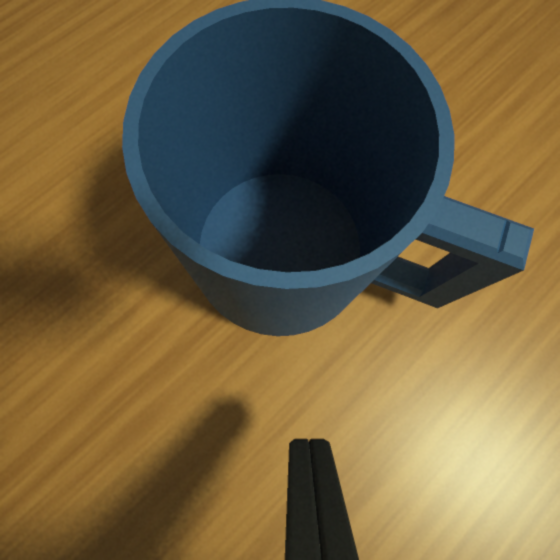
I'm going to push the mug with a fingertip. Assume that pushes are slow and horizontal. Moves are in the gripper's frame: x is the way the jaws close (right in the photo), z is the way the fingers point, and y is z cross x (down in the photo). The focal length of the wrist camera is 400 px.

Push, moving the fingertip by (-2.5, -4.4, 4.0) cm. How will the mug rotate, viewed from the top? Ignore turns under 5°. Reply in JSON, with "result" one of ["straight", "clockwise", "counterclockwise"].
{"result": "clockwise"}

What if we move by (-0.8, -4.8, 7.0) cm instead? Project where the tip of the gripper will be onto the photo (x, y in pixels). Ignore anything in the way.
(278, 211)

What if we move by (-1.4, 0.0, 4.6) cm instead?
(263, 348)
